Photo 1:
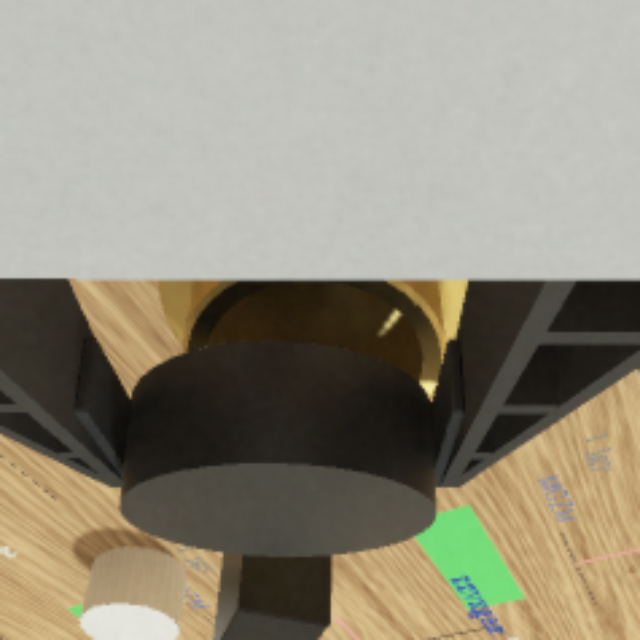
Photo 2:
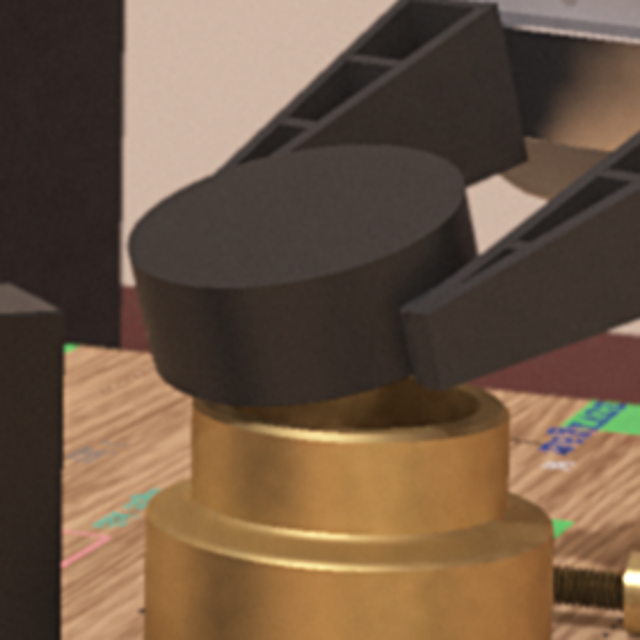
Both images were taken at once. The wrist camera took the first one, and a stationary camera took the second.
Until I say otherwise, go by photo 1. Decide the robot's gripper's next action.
Tilt the held part's tail end 18° nearer to the camera, pivoting on its leading end. Move the held part 5.5 mm to the right and 1.9 mm nearer to the camera. Then slide it straight on.
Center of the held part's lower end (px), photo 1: (283, 412)
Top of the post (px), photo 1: (314, 366)
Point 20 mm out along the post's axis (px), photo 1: (311, 446)
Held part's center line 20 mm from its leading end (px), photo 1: (279, 516)
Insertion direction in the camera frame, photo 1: [0.01, -0.76, 0.65]
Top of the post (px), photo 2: (350, 399)
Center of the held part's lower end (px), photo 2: (319, 329)
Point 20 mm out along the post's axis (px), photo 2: (352, 276)
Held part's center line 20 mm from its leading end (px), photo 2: (294, 215)
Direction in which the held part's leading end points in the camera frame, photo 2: [0.23, 0.94, 0.26]
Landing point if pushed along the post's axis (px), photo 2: (318, 394)
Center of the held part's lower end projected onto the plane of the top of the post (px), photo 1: (286, 372)
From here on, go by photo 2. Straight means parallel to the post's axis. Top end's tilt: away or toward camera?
toward
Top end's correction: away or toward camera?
away
